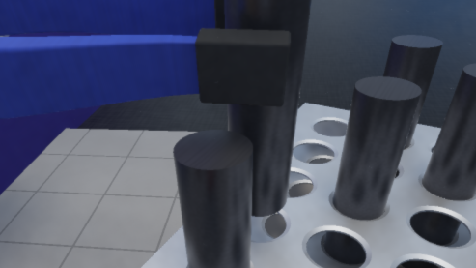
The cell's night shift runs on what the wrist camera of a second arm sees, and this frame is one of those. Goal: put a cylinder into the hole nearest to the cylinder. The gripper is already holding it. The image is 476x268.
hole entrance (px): [259, 221]

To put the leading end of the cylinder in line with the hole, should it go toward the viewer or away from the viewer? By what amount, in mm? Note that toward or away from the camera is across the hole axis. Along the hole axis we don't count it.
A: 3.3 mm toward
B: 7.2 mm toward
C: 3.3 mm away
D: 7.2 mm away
C
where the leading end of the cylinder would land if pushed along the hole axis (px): [257, 226]

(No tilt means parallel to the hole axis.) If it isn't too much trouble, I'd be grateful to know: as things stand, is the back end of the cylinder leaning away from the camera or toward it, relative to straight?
Toward

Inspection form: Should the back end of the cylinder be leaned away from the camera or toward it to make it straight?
The back end should be leaned 6° away from the camera.
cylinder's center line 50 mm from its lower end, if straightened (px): [263, 57]
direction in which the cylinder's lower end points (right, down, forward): [0.04, 0.71, 0.70]
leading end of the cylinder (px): [258, 196]
